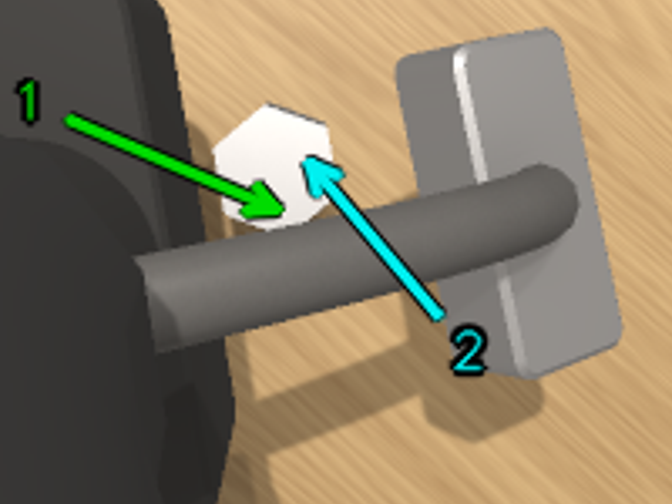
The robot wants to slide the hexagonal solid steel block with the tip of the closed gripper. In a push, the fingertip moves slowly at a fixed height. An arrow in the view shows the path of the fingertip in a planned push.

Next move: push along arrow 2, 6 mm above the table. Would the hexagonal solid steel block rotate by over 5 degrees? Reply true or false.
true
